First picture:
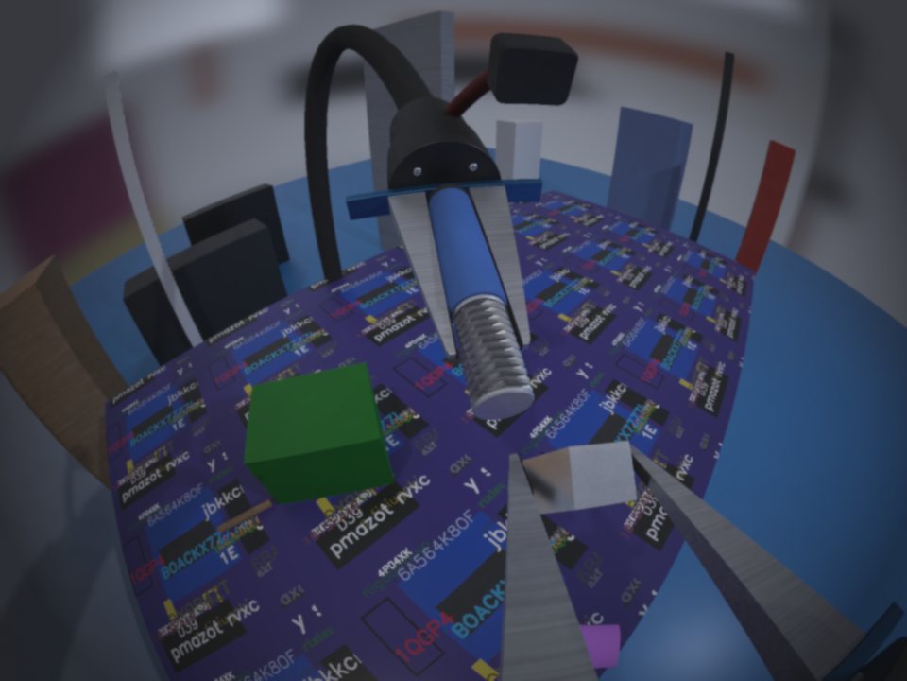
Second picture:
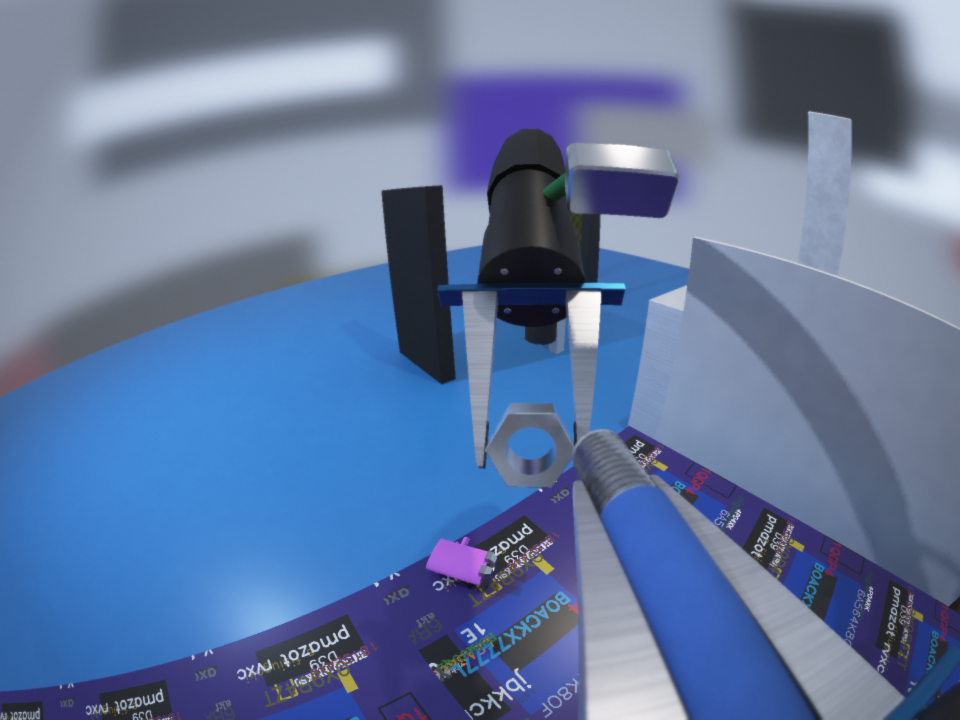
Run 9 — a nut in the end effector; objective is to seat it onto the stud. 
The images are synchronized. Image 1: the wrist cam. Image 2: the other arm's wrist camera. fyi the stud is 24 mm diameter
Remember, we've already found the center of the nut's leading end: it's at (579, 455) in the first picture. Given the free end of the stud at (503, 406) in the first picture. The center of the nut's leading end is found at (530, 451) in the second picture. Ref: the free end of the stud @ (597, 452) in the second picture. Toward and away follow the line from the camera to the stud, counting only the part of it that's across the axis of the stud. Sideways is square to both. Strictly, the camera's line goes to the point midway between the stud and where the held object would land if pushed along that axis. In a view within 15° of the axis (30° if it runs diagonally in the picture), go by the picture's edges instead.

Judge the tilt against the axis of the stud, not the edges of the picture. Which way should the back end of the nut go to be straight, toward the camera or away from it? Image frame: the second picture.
Toward the camera, by 10°.

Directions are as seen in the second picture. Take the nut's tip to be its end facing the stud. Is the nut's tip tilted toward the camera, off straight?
Yes.

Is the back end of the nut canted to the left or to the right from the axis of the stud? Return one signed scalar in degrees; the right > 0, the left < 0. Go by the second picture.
+4

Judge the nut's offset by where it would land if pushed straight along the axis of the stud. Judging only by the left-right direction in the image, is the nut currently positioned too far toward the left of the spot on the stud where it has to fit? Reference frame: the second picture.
Yes

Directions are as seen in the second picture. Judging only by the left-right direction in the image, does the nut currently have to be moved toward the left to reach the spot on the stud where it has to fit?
No
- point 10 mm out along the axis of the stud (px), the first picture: (510, 432)
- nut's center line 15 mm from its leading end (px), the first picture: (583, 494)
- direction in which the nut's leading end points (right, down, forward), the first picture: [-0.02, -0.87, 0.49]
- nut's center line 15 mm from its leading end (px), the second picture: (530, 441)
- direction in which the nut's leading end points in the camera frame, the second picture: [-0.14, 0.12, -0.98]
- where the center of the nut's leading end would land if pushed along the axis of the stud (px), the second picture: (536, 474)
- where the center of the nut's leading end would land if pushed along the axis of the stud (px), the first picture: (564, 406)
